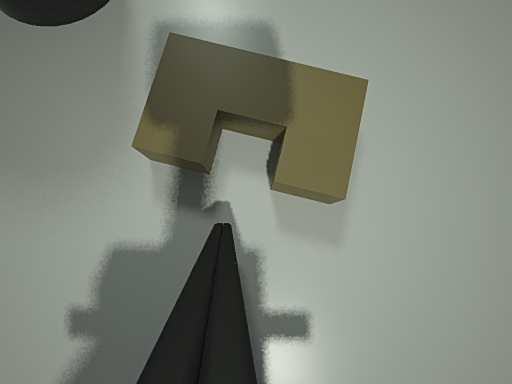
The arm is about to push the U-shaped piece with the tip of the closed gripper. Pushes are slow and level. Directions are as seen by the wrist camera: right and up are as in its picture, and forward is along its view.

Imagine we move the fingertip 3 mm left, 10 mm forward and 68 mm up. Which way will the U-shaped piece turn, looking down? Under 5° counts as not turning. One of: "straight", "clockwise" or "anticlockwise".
clockwise

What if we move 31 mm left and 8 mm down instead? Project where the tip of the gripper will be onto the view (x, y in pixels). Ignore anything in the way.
[141, 250]
